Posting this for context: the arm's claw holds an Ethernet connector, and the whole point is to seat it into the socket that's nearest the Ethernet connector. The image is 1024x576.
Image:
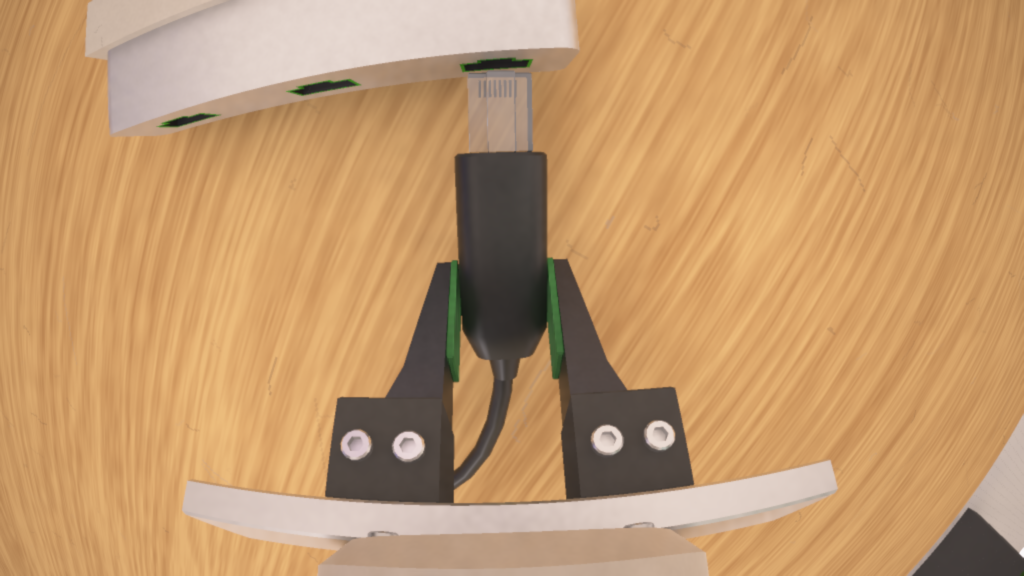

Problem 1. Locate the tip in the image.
[498, 75]
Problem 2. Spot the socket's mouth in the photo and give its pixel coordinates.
[496, 65]
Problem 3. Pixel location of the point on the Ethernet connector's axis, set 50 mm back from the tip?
[503, 325]
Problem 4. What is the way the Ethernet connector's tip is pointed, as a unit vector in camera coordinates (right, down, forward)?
[-0.02, -0.96, -0.30]
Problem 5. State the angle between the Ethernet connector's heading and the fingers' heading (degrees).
55°
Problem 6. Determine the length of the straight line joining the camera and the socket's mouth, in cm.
9.3 cm
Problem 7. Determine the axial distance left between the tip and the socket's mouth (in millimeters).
2 mm
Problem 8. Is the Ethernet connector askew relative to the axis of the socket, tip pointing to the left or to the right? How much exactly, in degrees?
right, 3°
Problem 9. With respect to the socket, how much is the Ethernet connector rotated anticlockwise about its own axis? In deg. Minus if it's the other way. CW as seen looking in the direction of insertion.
-4
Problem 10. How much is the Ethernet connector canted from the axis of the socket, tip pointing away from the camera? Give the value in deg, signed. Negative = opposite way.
-1
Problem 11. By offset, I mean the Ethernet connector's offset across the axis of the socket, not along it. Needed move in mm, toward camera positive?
-3 mm
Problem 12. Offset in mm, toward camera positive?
3 mm
